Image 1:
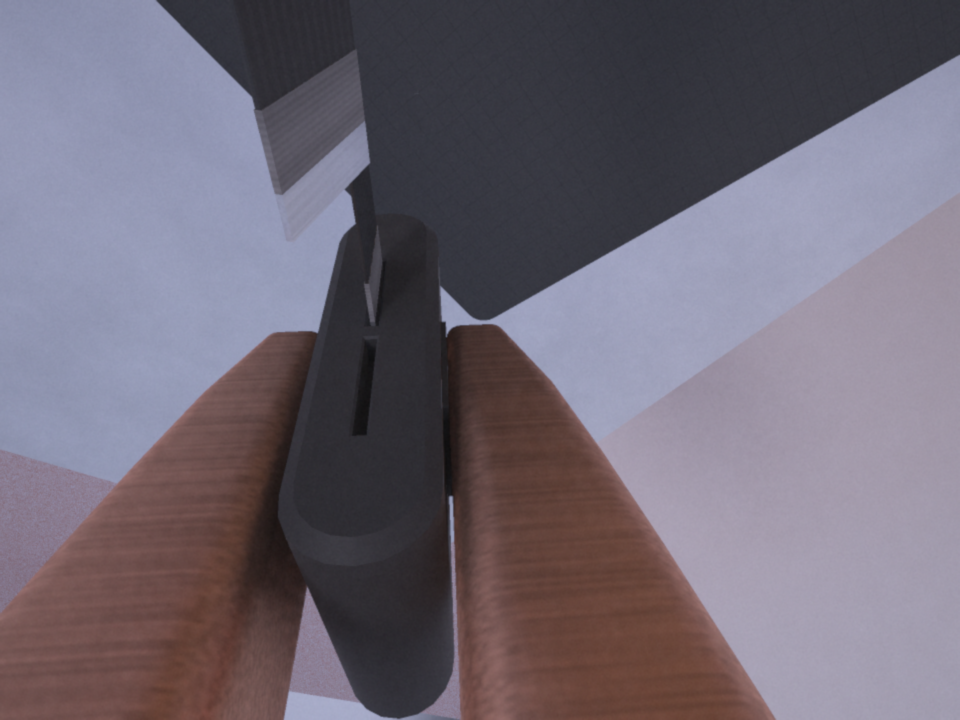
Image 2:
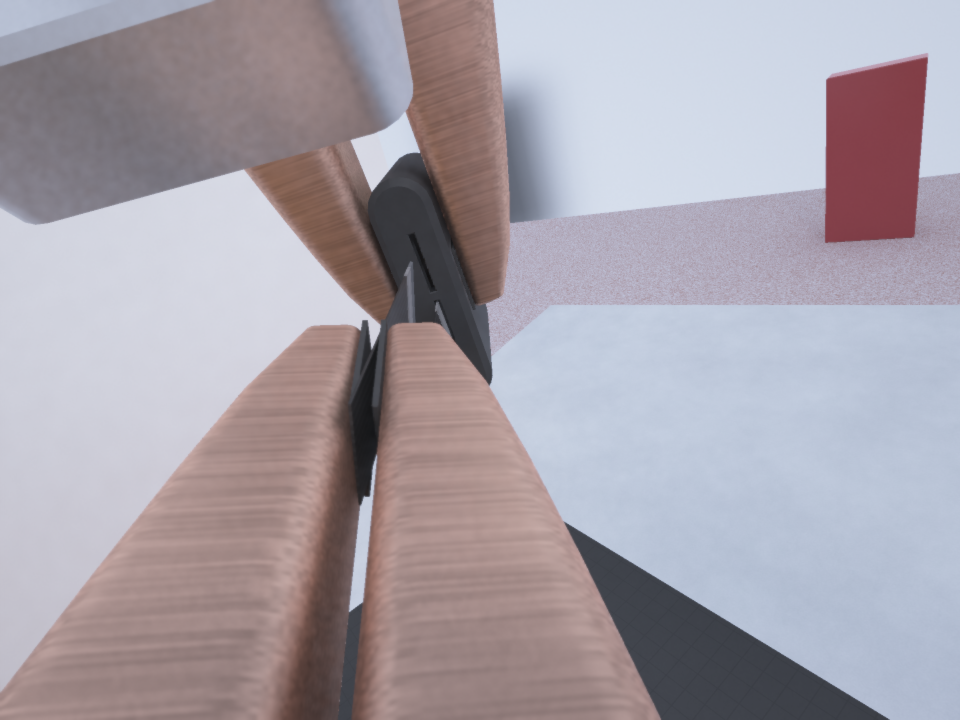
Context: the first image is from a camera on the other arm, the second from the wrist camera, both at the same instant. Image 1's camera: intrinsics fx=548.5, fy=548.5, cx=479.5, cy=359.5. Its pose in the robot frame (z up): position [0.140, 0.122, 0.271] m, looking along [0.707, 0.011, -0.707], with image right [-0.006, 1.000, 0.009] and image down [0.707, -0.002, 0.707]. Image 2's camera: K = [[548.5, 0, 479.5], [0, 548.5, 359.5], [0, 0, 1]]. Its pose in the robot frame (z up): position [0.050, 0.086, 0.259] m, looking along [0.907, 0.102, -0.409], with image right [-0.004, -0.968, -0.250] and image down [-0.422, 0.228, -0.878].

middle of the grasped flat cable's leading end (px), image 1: (332, 197)
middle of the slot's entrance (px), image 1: (365, 381)
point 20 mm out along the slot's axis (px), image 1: (336, 225)
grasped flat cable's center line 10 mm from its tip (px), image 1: (311, 75)
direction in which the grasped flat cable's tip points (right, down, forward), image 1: [-0.03, 0.72, 0.69]
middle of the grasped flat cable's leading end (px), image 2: (412, 295)
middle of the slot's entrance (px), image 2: (422, 263)
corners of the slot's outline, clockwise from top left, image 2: (408, 235), (413, 233), (435, 291), (430, 292)
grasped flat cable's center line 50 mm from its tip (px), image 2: (368, 417)
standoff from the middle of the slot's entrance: 22.9 mm
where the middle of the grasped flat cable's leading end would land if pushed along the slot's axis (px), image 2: (421, 262)
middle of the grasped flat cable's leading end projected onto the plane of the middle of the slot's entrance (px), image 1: (366, 383)
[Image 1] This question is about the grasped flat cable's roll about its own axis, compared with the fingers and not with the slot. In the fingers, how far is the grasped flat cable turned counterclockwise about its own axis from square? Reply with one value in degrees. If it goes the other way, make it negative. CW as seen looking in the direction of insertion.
0
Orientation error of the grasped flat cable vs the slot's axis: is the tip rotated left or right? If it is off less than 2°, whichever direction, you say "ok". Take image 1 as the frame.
ok
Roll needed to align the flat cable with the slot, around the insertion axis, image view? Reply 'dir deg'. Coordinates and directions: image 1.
ccw 19
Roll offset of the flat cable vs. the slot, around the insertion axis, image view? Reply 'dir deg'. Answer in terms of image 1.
cw 19
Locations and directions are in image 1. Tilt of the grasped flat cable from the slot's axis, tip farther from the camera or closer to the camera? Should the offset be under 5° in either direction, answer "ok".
ok
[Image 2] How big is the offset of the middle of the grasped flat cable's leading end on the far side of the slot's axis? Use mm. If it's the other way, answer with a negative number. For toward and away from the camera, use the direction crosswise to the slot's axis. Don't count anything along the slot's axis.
-0.2
